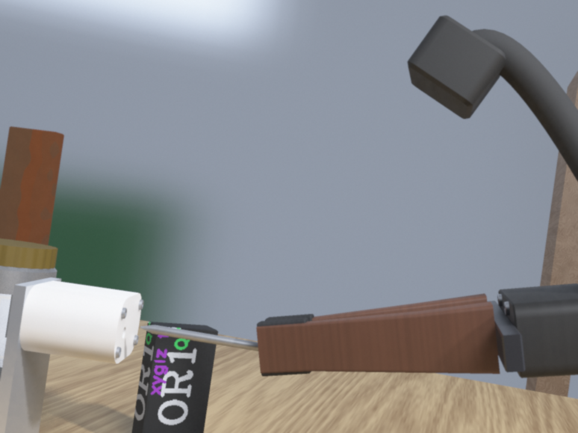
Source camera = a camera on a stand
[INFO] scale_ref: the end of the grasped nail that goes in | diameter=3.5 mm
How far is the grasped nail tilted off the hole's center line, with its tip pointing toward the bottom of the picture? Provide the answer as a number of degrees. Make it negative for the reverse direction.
-1

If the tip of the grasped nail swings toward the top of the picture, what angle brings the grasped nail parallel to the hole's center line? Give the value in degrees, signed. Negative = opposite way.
-1

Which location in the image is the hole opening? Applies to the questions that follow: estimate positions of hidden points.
(124,332)

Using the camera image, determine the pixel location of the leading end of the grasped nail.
(140,327)

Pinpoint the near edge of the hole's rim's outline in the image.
(122,332)

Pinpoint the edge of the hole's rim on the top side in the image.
(125,326)

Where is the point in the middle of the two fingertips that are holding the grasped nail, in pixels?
(265,345)

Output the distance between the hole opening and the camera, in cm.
31.9 cm

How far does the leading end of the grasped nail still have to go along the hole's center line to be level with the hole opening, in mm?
6.3 mm

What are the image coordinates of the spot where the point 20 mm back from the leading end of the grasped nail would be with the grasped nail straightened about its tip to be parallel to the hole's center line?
(189,334)

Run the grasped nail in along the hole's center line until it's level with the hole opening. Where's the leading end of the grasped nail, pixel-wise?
(124,324)
